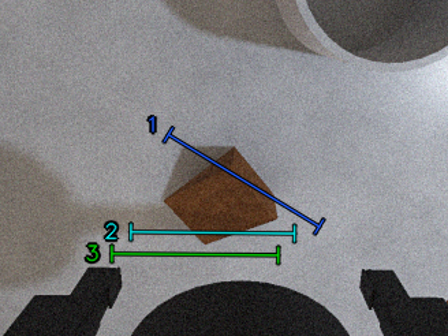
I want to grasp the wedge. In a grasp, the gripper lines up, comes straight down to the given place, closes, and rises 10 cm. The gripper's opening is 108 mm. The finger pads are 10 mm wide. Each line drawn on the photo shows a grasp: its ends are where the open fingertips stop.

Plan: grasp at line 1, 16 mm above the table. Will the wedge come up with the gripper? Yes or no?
Yes
